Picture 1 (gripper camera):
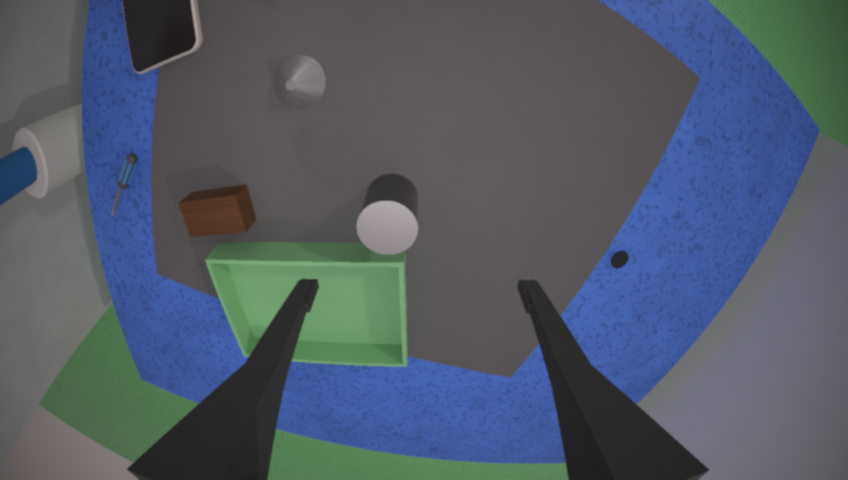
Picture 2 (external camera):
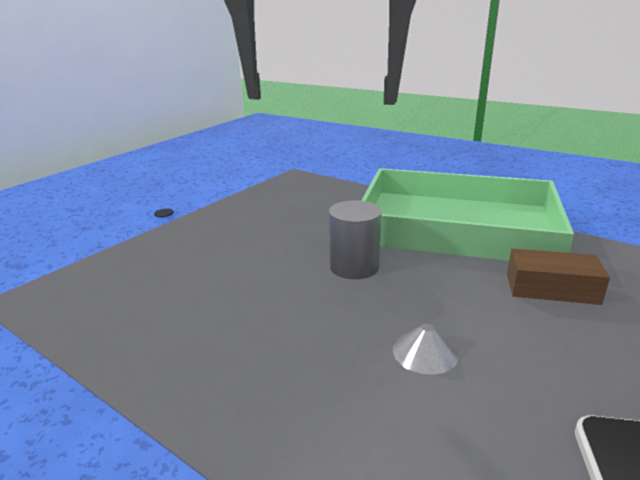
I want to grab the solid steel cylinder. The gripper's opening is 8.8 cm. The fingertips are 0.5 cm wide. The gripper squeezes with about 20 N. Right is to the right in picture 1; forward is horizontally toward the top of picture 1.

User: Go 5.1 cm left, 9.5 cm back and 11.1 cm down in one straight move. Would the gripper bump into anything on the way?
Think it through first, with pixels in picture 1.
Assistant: Path of the gripper's tip: (418, 283) to (359, 291)
Height above the table: 13.9 cm to 2.8 cm
Nothing is in the way.
Answer: No
